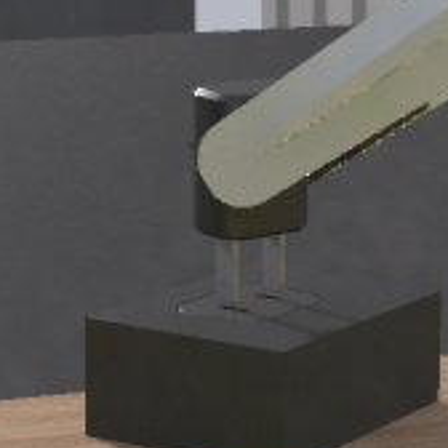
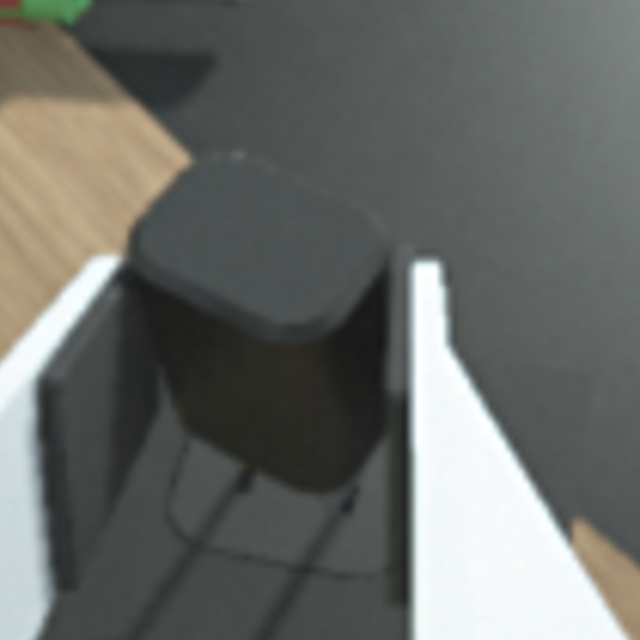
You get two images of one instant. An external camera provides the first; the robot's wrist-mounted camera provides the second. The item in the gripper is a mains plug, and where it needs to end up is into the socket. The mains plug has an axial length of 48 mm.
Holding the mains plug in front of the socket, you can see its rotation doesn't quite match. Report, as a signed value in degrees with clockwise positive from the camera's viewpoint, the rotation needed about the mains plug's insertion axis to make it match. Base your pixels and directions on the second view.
-19 degrees
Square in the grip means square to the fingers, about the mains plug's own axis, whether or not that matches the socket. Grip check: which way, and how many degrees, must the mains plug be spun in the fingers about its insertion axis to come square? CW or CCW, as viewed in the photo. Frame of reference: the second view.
CCW 30°
